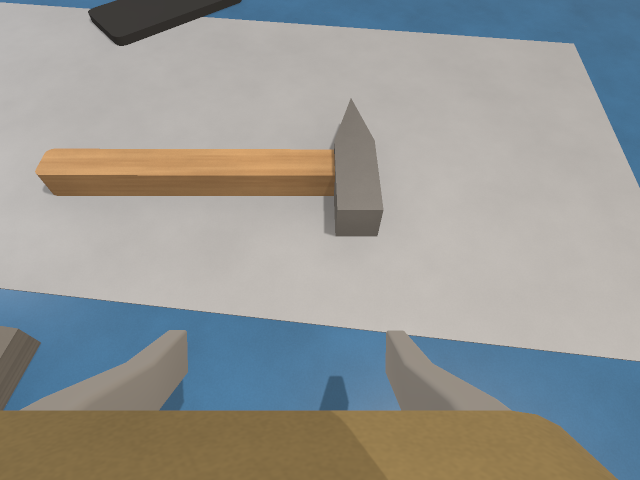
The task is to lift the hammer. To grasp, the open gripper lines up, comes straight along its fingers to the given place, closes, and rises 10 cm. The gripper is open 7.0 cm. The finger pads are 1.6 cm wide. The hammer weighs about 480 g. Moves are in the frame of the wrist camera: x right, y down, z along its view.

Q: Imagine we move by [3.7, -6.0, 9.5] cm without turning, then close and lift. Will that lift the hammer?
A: Yes
